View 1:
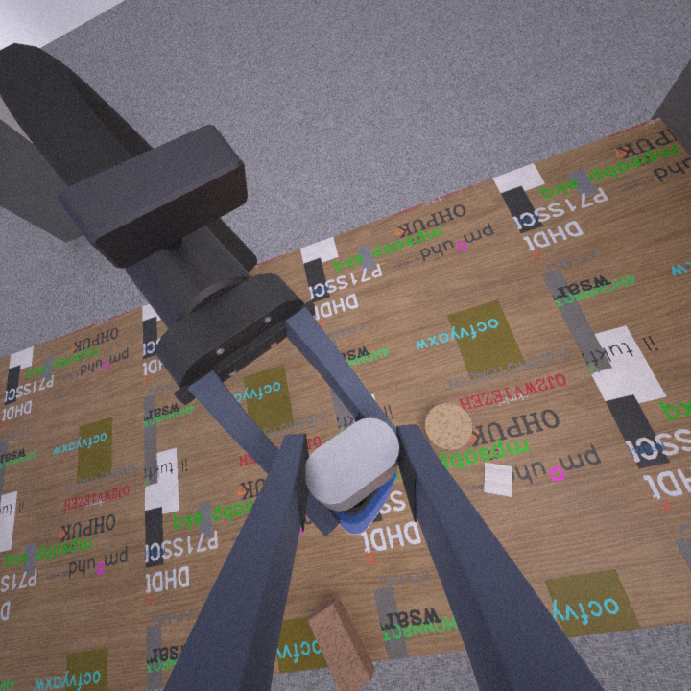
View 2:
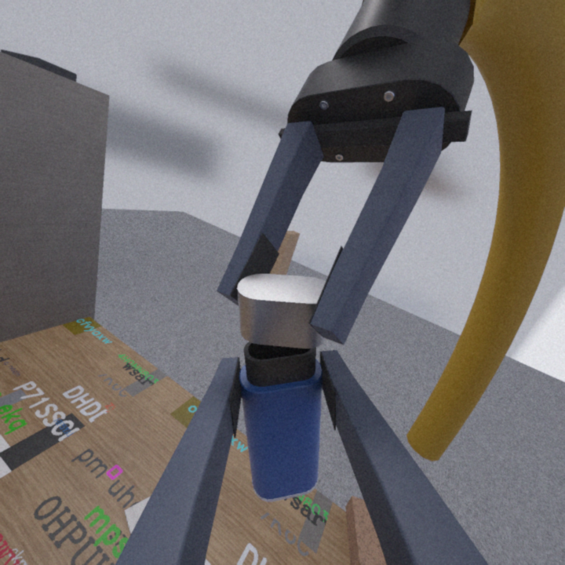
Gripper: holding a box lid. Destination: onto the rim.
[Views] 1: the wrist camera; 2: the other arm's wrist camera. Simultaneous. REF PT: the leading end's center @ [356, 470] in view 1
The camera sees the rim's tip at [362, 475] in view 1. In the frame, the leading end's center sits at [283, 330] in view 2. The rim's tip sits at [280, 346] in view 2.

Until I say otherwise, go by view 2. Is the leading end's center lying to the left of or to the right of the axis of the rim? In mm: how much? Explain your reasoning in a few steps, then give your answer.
Leading end at [283, 330], rim at [280, 346]
Gap along the axis ≈ 11.2 mm
Pushed straight on, it lands at [284, 348]
Its miss has a component of 4.1 px to the right
Scale that way ≈ 1.97 px/mm
Offset = 4.1 / 1.97 = 2.1 mm
Final answer: 2.1 mm right
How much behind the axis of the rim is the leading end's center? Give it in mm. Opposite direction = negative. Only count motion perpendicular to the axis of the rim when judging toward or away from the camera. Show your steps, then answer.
Leading end at [283, 330], rim at [280, 346]
Gap along the axis ≈ 11.2 mm
Pushed straight on, it lands at [284, 348]
Its miss has a component of 2.5 px toward the viewer
Scale that way ≈ 1.27 px/mm
Offset = 2.5 / 1.27 = 2.0 mm
Final answer: -2.0
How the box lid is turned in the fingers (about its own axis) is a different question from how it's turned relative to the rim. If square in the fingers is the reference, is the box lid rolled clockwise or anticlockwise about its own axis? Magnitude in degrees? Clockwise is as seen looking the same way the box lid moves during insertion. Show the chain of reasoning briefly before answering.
Across its leading end, its midline runs from [241, 326] to [327, 334]
Square in the fingers, that would run from [250, 315] to [322, 348]
So it's rolled about 29° anticlockwise
Final answer: 29 deg anticlockwise
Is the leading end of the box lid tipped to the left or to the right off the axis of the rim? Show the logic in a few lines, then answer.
Leading end at [283, 330]
20 mm back along its center line: [284, 295]
If it were straight, that would be at [282, 294]
The difference has a component of 2.3 px to the right
At about 2.19 px/mm, that's 2.3 / 2.19 = 1.1 mm
Its tail end leans asin(1.1 / 20) = 3° that way, so its leading end points to the left
Final answer: Left
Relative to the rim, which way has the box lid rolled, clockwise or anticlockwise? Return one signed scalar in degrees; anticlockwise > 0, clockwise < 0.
-16
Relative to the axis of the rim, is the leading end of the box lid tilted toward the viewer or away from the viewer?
Away
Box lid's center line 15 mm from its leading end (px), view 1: [353, 463]
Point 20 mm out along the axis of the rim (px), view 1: [362, 467]
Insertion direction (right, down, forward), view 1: [0.06, 0.54, 0.84]
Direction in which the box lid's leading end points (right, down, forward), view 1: [0.13, 0.54, 0.83]
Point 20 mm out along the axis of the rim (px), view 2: [278, 312]
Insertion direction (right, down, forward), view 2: [0.04, 0.91, 0.42]
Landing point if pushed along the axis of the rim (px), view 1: [356, 475]
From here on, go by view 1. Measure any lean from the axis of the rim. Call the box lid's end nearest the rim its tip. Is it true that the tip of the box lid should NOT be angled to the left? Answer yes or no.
no
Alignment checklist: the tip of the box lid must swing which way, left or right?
left
